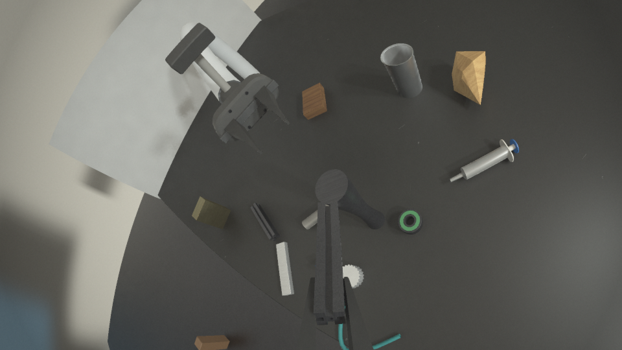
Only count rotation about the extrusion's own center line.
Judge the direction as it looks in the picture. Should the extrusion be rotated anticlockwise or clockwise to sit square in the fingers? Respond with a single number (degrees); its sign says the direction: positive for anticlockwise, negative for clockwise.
-9
